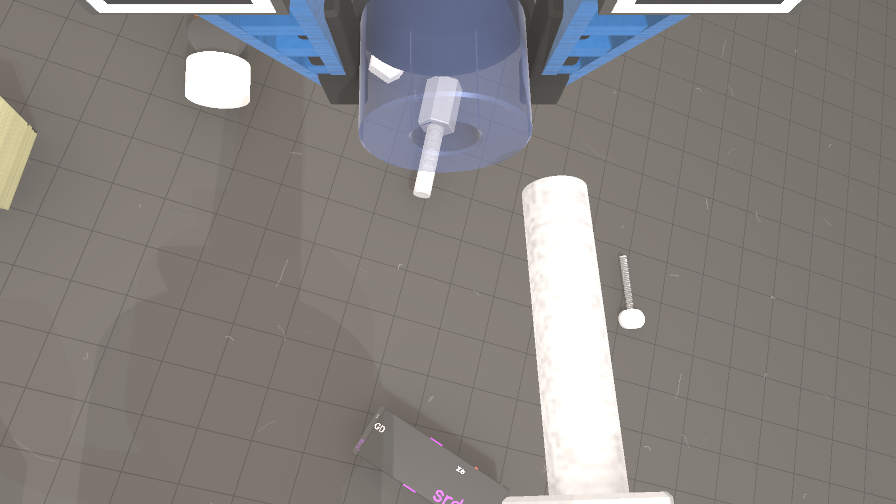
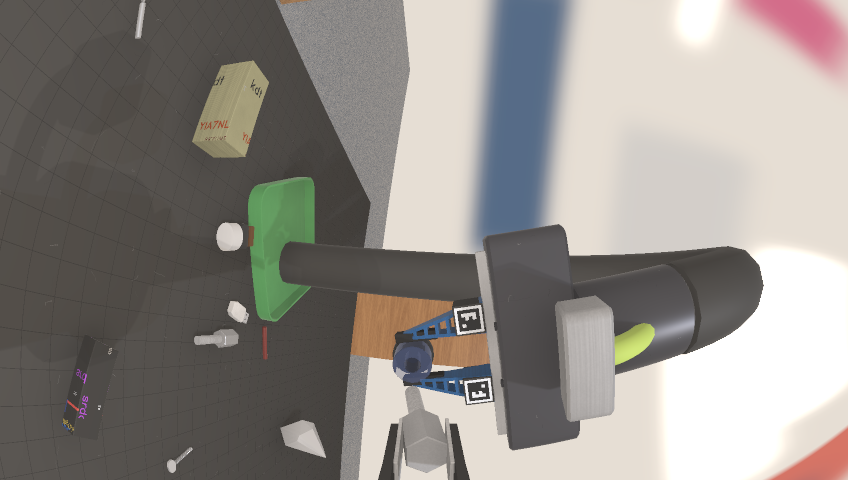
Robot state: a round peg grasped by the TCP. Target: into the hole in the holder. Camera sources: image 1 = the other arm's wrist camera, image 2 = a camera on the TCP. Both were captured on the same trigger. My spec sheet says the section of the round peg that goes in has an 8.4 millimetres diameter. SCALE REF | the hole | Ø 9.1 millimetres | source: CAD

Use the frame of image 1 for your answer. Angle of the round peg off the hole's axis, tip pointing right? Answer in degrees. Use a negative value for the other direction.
-1.4
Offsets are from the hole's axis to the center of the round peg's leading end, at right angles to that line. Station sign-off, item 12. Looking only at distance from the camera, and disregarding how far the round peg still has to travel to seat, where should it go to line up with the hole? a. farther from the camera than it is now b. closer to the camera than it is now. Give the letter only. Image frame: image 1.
b
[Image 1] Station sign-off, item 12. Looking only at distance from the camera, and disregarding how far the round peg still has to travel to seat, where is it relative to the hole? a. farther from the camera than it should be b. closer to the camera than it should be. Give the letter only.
a
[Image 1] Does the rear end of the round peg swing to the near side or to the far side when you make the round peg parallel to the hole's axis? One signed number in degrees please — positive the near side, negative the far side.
-7.0
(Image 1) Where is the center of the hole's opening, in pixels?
(445, 139)
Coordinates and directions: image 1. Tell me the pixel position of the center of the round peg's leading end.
(554, 191)
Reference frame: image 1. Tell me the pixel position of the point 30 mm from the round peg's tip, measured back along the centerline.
(581, 429)
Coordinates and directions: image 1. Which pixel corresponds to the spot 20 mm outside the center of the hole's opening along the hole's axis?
(448, 289)
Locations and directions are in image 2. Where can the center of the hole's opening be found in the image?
(412, 365)
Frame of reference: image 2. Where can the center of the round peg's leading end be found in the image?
(412, 392)
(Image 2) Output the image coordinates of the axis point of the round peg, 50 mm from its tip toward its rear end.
(423, 440)
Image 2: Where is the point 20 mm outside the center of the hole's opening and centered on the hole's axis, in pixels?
(410, 379)
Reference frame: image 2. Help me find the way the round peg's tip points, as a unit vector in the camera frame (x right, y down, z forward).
[-0.12, 0.01, 0.99]
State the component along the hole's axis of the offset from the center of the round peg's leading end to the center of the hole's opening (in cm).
0.7 cm
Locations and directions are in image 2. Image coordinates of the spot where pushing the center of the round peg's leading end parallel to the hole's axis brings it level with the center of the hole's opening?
(412, 387)
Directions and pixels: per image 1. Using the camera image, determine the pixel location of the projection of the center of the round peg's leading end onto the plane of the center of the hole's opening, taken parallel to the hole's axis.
(550, 144)
